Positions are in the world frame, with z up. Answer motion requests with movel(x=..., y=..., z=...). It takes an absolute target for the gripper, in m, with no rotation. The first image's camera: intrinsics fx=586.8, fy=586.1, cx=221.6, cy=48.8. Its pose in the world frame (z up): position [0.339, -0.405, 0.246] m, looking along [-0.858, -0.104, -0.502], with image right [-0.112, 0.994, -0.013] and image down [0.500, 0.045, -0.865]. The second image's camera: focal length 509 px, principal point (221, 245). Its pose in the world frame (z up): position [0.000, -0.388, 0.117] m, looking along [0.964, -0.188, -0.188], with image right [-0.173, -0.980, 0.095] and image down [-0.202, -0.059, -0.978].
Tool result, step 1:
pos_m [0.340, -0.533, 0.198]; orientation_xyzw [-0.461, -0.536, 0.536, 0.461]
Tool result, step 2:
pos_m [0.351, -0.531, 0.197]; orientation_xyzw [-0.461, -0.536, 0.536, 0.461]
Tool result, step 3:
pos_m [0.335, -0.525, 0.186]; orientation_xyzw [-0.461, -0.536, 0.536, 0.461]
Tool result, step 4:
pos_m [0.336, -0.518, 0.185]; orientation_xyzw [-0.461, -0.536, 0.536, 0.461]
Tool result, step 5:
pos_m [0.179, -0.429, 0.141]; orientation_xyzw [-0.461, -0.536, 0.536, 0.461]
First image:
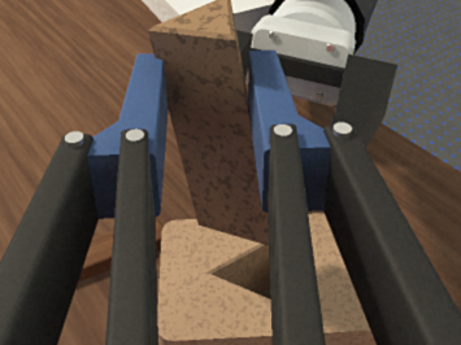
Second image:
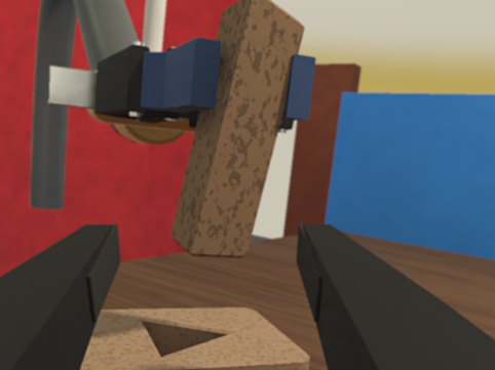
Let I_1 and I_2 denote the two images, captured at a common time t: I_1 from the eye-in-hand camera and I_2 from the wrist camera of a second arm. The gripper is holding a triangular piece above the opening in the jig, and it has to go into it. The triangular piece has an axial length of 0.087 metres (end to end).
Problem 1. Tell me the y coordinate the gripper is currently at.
-0.429
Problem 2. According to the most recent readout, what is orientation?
[-0.461, -0.536, 0.536, 0.461]
